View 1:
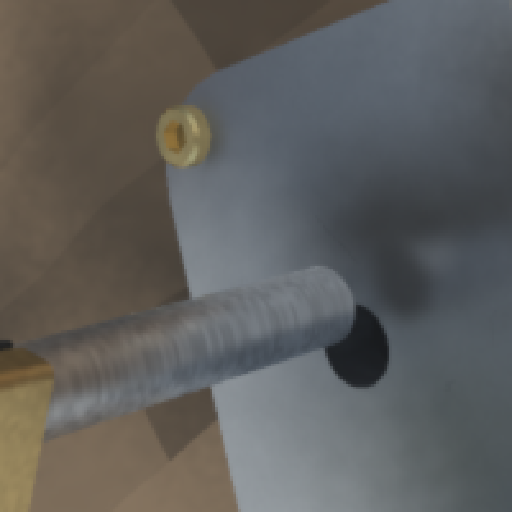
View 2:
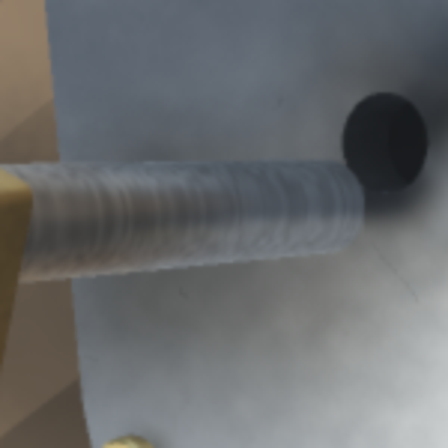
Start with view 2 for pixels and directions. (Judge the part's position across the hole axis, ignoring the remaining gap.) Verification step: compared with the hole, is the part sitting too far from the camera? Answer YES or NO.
YES
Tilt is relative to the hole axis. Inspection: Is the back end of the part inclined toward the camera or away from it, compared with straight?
The back end is inclined 3° away from the camera.
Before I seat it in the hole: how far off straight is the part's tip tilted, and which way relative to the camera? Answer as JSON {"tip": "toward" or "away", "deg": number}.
{"tip": "toward", "deg": 3}
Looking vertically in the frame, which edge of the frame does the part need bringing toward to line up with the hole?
The top edge
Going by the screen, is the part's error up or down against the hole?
The error is down on the screen.
